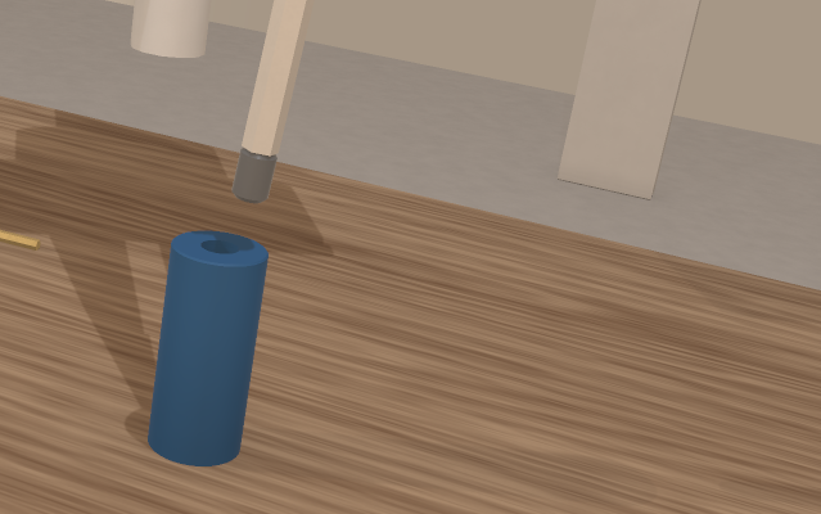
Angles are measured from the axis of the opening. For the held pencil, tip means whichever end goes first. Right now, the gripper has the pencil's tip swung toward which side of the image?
Left
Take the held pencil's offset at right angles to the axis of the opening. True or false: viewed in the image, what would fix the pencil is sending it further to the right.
False
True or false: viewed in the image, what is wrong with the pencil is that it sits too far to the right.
True
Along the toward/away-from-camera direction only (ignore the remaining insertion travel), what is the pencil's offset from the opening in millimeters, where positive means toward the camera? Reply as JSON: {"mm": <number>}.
{"mm": -1.7}
